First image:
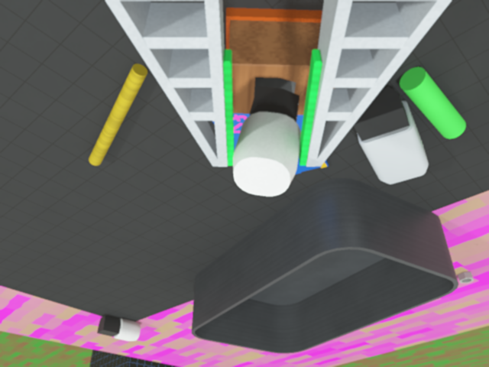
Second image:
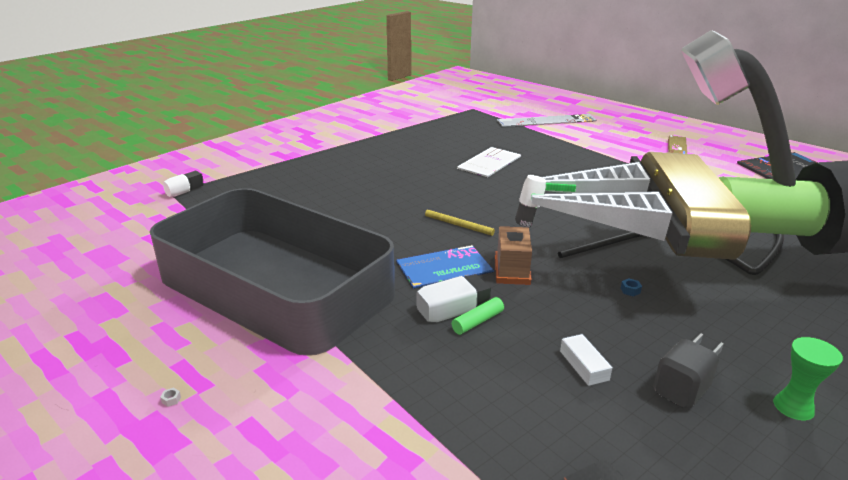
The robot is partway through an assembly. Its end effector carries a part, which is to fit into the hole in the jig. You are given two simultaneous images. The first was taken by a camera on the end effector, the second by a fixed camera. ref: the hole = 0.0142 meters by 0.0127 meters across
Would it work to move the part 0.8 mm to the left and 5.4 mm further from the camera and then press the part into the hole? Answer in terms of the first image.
No. Tilt the part's back end 8.6 degrees to the right and 12.7 degrees further from the camera, pivoting on its tip. Then make that move, and guide it straight in.
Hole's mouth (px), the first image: (274, 91)
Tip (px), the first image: (277, 104)
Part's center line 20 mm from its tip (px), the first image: (269, 140)
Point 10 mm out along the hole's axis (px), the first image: (275, 112)
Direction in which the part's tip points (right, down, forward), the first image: [0.17, -0.67, 0.73]
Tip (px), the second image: (523, 223)
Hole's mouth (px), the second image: (515, 236)
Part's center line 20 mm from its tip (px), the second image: (530, 199)
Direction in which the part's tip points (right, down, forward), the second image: [-0.21, 0.91, 0.35]
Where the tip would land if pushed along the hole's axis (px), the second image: (522, 236)
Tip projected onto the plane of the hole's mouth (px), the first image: (276, 79)
